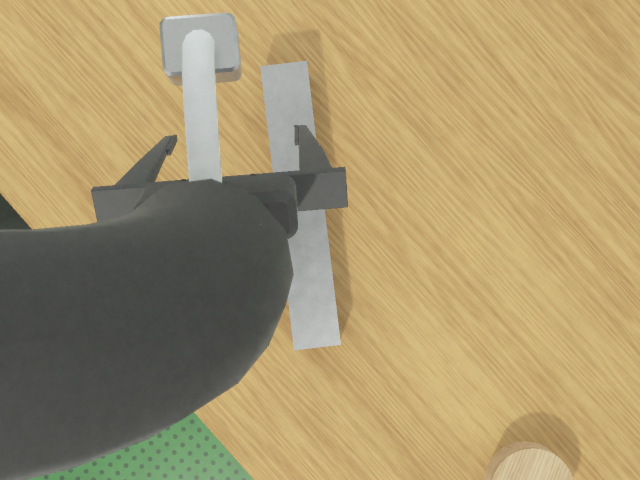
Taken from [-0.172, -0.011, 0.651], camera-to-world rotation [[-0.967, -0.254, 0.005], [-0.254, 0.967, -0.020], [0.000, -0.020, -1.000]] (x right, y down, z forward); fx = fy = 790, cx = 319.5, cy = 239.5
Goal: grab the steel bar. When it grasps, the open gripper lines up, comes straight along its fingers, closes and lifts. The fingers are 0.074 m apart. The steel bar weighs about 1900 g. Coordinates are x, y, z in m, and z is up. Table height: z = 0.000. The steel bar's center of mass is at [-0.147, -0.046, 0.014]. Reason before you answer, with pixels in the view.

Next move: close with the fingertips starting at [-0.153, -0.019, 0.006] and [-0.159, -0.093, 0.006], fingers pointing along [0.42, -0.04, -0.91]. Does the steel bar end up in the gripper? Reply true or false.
Open fingertips: [300, 240] and [330, 155]
Their height above the table: 0.006 m
Way in: a finger hits the steel bar at [313, 247].
Answer: false
